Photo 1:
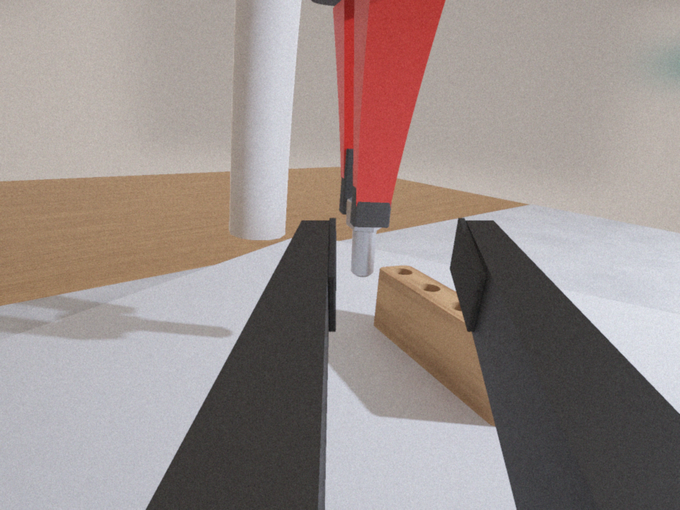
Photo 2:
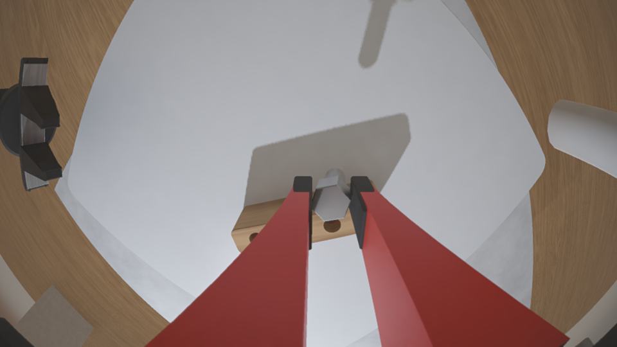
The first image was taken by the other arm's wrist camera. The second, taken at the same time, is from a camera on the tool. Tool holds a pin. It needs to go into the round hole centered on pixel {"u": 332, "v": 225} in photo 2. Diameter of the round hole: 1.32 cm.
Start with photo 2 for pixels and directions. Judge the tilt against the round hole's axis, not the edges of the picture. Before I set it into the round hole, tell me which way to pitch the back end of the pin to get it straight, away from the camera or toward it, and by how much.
Away from the camera by 6°
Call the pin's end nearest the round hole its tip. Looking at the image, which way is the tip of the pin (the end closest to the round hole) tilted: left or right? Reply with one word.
right
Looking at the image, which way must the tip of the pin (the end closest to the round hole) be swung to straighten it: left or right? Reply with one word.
left
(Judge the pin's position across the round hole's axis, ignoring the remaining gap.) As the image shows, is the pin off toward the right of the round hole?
Yes
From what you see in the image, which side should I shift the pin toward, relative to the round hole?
The left
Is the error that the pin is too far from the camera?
No
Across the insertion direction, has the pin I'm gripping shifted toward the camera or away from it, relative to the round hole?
It has shifted toward the camera.
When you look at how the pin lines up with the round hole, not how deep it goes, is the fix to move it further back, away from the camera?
Yes
